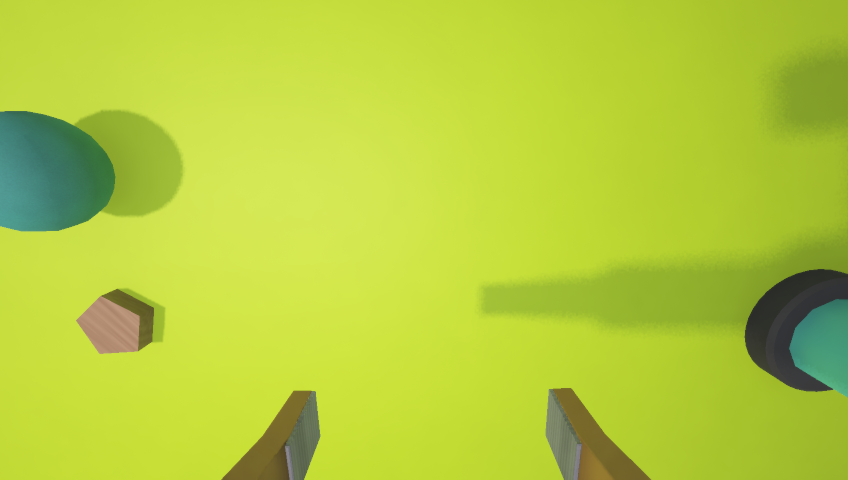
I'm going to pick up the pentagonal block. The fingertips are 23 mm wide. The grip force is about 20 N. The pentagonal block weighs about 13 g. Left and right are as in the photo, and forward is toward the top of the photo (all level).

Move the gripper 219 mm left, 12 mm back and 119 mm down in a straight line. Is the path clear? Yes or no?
No
